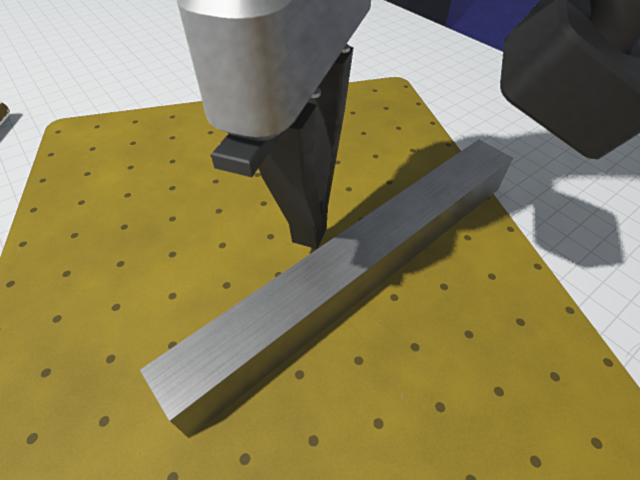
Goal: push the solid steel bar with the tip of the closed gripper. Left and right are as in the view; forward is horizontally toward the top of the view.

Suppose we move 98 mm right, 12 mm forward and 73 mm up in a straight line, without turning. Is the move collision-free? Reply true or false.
false
